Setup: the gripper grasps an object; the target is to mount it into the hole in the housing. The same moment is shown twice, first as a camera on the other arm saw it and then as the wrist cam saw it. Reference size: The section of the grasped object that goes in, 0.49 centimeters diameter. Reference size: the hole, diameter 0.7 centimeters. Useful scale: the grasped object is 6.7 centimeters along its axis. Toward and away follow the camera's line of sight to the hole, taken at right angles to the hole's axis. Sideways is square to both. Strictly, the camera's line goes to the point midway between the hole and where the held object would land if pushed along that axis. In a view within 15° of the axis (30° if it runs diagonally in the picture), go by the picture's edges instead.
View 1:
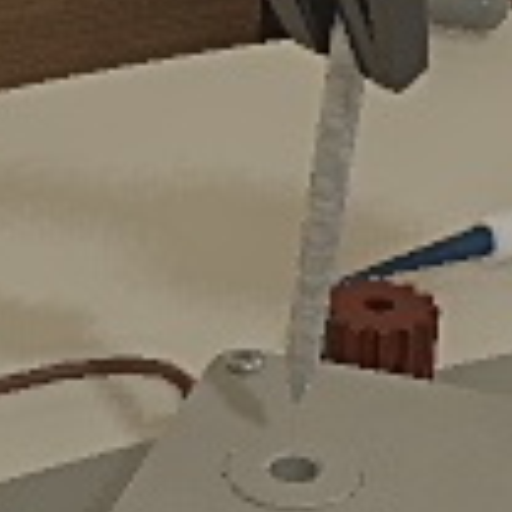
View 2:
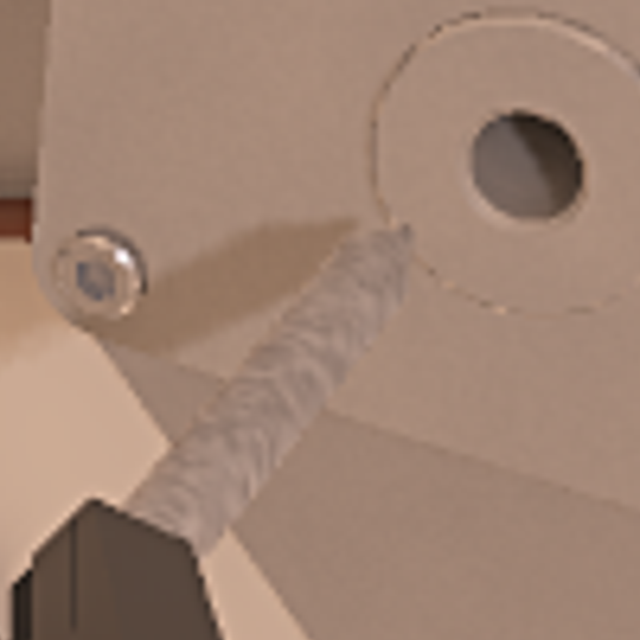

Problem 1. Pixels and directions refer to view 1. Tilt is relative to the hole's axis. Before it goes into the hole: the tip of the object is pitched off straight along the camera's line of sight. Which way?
Away from the lens
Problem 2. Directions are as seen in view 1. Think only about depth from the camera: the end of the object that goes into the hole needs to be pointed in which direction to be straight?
Toward the camera
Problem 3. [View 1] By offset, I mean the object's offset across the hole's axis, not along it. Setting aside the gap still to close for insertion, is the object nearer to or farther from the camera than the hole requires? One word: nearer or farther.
farther
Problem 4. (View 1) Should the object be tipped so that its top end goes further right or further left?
left
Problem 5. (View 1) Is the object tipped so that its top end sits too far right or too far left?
right
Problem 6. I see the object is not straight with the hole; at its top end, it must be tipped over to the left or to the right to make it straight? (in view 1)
It must be tipped to the left.
